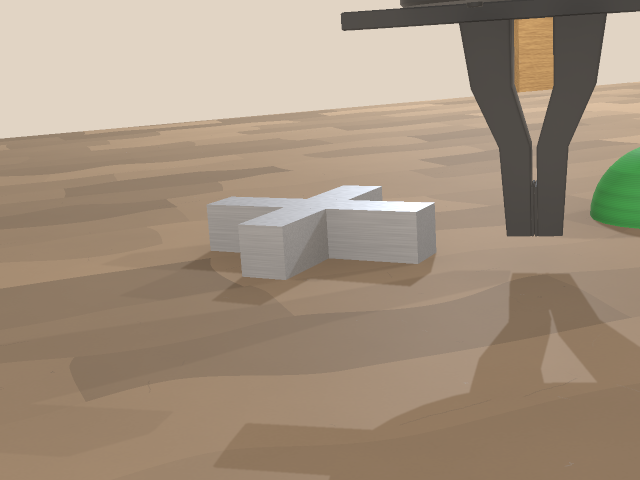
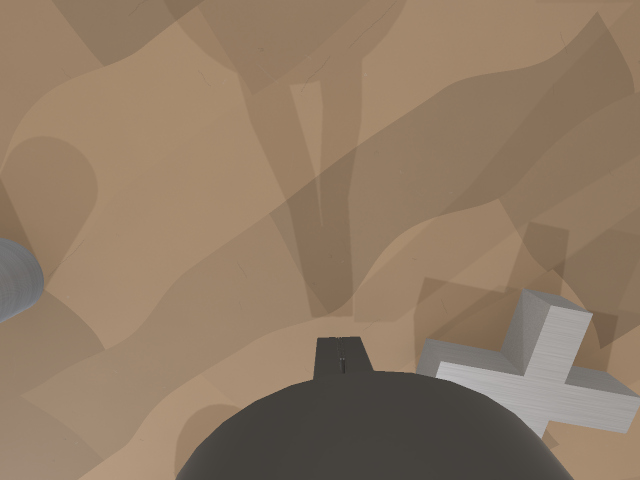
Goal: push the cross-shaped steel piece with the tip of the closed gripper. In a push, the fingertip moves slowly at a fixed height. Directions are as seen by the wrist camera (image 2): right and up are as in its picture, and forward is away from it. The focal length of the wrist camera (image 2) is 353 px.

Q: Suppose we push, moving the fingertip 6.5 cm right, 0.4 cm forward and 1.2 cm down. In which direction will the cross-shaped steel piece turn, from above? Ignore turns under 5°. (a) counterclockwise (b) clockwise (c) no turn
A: c
